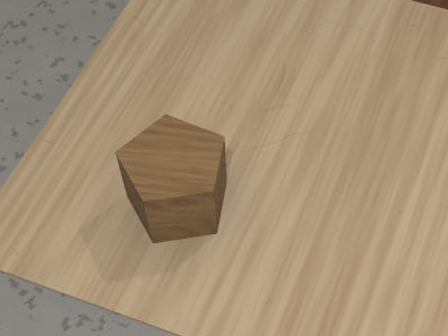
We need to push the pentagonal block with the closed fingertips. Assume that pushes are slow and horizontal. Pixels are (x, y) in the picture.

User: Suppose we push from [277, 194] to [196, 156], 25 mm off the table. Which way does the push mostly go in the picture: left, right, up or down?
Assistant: left

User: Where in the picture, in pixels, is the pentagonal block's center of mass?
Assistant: [176, 181]

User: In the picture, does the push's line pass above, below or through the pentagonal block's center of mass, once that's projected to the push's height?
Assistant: Above it

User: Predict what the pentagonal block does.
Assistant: It slides, and turns counterclockwise by about 20° (seen from above).
